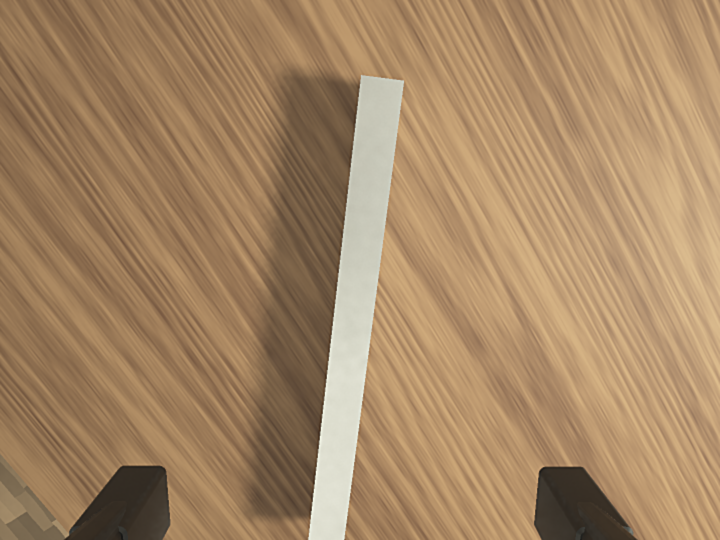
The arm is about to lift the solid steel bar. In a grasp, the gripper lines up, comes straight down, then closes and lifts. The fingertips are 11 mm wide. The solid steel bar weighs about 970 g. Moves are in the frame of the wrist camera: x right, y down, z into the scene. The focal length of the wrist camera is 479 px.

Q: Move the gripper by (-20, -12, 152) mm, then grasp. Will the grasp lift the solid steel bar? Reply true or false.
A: true

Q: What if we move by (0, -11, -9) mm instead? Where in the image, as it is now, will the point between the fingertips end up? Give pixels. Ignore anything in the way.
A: (352, 459)

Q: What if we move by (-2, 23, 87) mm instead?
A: (350, 449)

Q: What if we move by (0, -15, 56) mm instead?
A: (355, 364)

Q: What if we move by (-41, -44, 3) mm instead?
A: (151, 278)

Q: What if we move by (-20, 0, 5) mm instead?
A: (259, 485)
